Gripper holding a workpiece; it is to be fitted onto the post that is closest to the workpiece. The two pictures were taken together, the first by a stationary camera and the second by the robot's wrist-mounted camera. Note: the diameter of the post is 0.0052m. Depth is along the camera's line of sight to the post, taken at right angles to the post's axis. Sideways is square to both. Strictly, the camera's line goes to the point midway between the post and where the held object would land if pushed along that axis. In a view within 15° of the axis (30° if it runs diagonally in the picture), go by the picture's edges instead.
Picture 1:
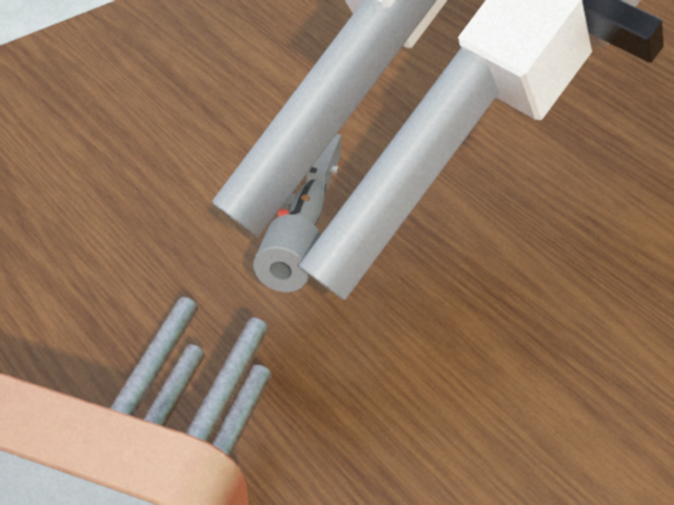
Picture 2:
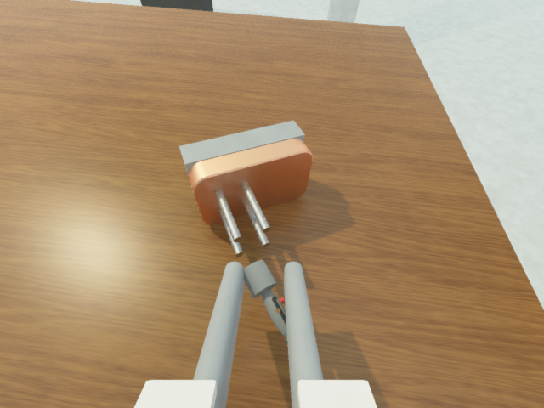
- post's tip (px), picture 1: (257, 325)
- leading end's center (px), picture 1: (280, 270)
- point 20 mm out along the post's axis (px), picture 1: (290, 265)
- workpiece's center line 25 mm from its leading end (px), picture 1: (304, 213)
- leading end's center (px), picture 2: (252, 267)
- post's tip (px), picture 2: (237, 239)
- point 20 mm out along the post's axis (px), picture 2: (249, 270)
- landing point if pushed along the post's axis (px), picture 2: (241, 239)
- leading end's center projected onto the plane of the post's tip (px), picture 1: (250, 325)
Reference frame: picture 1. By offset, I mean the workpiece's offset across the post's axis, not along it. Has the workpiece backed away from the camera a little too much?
Yes
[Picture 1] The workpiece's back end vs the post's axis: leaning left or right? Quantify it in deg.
4 degrees left
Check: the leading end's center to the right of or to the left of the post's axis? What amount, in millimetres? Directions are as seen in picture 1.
1.5 mm left
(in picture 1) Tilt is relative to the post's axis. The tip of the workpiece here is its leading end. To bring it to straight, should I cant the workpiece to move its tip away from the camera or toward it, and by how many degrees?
Tip away from the camera, 11°
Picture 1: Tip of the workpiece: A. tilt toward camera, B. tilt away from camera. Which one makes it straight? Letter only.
B
